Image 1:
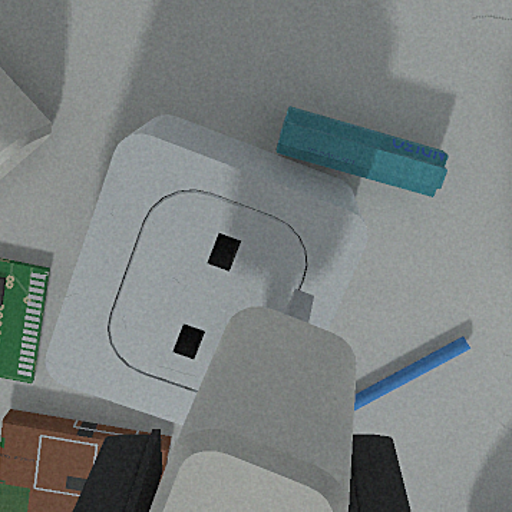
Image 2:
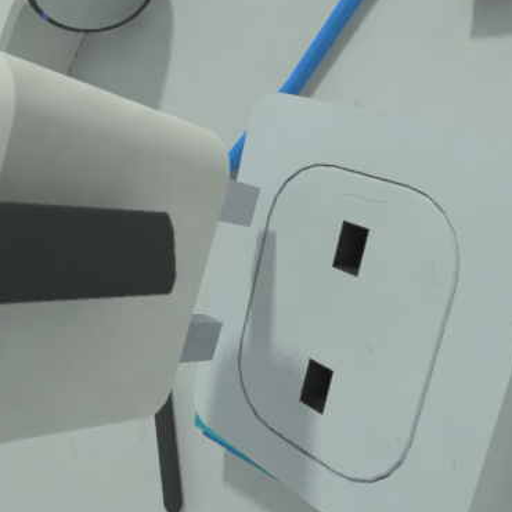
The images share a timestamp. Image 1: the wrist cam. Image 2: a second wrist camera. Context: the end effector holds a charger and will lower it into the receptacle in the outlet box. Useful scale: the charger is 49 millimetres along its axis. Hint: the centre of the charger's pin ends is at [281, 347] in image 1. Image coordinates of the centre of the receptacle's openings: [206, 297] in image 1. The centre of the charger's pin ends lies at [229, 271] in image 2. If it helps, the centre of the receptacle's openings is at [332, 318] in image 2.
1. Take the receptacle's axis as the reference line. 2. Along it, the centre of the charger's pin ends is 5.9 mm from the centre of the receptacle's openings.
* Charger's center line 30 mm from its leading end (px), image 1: [251, 458]
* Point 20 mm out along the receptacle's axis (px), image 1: [191, 347]
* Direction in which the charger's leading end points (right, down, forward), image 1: [0.14, -0.30, 0.94]
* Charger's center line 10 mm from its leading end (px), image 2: [184, 267]
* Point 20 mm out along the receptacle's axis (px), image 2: [233, 331]
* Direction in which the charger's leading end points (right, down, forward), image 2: [0.54, 0.09, 0.84]
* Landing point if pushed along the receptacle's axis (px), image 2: [255, 270]
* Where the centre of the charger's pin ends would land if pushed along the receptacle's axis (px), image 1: [281, 332]
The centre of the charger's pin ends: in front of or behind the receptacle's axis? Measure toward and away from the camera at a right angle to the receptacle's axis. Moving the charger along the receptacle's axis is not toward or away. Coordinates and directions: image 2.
Behind
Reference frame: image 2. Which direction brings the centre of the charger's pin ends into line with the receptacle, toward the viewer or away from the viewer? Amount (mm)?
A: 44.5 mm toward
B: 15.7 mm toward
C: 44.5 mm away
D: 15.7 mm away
B
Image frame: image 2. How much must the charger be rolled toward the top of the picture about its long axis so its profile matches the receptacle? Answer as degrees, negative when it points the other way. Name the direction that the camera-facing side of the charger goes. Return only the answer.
-1
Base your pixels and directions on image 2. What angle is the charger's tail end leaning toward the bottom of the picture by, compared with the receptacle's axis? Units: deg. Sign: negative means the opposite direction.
-4
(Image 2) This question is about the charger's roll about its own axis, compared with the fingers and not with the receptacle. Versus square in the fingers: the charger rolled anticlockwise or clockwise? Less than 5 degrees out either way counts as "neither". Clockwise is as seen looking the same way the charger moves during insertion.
Clockwise
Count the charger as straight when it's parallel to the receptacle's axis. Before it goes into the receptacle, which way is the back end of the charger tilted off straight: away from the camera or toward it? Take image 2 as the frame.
The back end is tilted 8° toward the camera.
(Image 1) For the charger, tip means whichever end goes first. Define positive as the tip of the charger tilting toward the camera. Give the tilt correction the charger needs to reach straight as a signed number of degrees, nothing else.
-6
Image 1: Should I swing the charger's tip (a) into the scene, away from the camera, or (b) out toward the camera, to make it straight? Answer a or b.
a
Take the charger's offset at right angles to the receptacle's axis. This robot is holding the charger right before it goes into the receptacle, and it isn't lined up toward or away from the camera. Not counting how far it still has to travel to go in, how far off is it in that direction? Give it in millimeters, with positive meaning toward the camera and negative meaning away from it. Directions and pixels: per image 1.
-5.5 mm
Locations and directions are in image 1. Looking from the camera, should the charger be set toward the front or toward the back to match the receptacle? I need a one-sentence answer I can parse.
It should be set toward the front.
